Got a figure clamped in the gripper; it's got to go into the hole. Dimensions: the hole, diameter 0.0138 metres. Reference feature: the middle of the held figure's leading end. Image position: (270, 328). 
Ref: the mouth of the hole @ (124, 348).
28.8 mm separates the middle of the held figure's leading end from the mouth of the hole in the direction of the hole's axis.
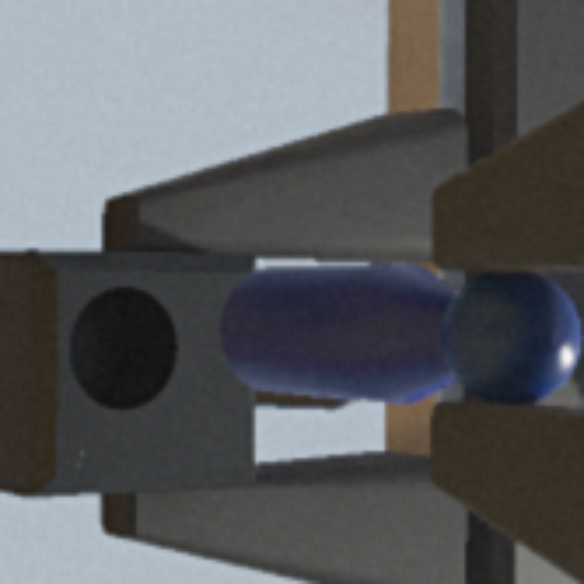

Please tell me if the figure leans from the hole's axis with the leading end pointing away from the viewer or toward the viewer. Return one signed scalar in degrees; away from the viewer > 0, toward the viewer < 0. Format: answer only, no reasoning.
0
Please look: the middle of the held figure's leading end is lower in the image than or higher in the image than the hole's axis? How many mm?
Higher, 2.7 mm
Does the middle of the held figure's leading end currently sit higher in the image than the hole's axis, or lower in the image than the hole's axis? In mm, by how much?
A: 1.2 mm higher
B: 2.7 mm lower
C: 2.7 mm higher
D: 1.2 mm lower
C
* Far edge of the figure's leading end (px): (317, 331)
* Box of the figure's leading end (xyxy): [222, 271, 317, 386]
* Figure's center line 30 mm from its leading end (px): (480, 336)
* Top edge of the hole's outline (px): (127, 286)
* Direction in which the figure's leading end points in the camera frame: [-0.54, 0.01, 0.84]
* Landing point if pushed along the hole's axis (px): (125, 323)
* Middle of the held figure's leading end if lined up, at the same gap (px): (270, 357)
